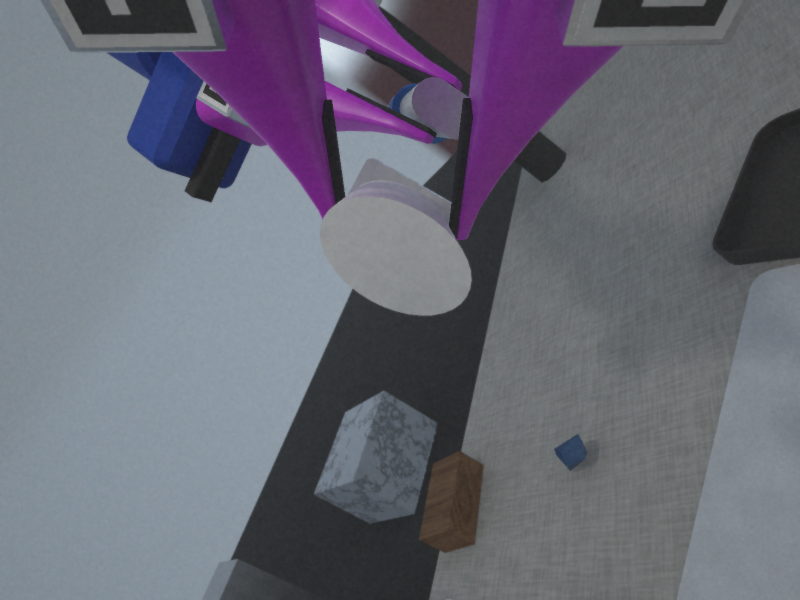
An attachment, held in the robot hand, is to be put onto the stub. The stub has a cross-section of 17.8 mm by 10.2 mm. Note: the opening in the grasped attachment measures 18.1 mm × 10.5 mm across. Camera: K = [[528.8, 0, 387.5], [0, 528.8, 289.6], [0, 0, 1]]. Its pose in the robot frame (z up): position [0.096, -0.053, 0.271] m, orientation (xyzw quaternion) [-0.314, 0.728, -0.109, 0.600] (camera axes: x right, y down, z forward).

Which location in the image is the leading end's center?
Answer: (399, 215)

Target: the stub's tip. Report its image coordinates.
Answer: (446, 108)

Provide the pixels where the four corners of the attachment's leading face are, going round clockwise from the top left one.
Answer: (371, 155), (464, 209), (426, 272), (335, 221)

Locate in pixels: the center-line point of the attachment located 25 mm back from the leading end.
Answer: (398, 231)

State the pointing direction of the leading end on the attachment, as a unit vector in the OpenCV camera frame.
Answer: [0.03, -0.25, 0.97]

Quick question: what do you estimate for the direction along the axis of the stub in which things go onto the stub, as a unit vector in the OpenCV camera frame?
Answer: [-0.03, -0.29, 0.96]

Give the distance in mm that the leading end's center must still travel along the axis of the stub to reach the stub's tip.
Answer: Can't tell exactly when looking along the axis: probably 8 to 23 mm. A look from the side would settle it.

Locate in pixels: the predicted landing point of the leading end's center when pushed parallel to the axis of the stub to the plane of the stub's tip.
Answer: (397, 208)

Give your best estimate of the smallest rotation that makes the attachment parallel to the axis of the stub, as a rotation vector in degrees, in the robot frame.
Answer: [0, -4, 0]

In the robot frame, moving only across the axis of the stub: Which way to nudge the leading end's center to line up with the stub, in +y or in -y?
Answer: -y

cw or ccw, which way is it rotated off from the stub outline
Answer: ccw

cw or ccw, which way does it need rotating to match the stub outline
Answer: cw

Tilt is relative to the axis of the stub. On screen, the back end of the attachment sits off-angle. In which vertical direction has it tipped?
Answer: Up

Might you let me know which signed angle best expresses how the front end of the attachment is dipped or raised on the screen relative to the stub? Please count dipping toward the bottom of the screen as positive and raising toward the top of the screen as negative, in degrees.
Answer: +2°

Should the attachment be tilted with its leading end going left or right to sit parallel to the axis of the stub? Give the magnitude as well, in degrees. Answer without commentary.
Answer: 4 degrees left

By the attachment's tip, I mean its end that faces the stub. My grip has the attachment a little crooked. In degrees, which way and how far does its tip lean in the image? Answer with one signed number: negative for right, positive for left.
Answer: -4°

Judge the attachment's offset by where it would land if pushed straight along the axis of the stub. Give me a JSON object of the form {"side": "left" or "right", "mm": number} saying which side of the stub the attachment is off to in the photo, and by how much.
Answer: {"side": "left", "mm": 11.7}

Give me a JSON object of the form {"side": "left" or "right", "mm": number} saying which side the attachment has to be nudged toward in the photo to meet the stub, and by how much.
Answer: {"side": "right", "mm": 11.7}

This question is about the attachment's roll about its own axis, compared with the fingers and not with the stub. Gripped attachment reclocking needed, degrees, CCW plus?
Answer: +30°

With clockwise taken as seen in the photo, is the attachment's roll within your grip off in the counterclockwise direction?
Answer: No

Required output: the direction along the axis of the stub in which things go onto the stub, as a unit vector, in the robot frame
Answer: [1.00, 0.00, -0.06]

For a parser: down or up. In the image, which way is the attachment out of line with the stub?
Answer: down
